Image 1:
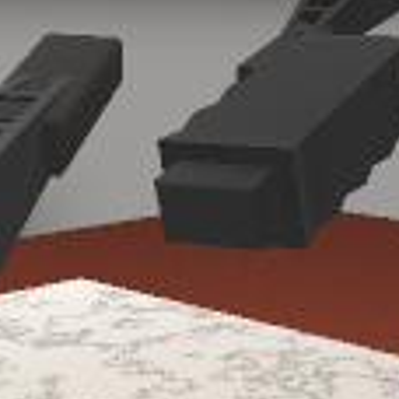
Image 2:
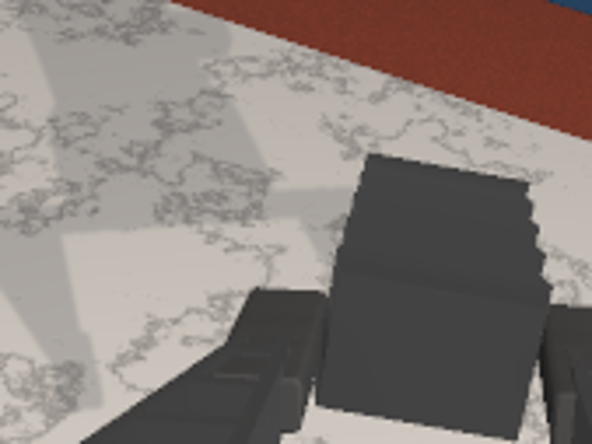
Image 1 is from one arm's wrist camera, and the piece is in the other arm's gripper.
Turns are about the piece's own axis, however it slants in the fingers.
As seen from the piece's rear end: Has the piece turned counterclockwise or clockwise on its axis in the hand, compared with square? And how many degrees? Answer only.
Clockwise, 7°

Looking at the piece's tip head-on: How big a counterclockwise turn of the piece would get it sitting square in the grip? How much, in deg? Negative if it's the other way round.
-7

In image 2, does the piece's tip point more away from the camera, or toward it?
Away
